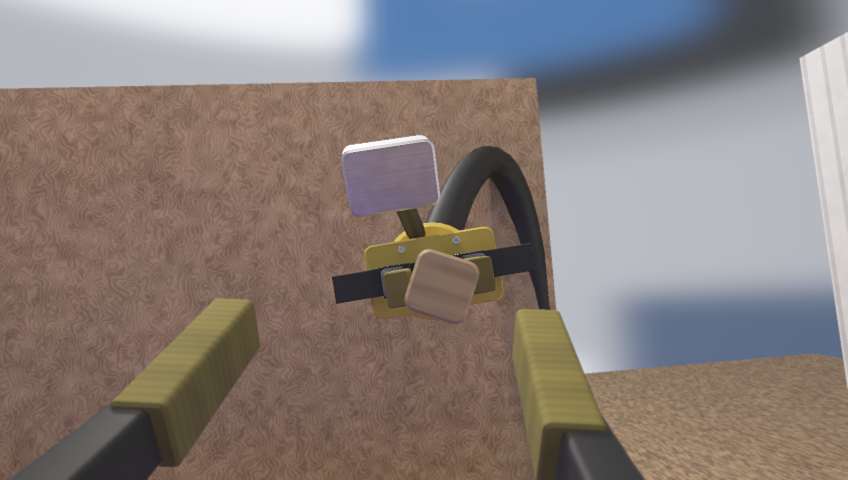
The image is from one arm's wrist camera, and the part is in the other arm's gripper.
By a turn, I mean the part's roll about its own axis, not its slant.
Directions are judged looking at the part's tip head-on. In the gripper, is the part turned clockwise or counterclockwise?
clockwise
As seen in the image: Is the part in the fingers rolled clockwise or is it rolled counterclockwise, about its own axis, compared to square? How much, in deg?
clockwise, 27°
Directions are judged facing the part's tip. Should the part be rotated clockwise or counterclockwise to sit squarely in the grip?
counterclockwise
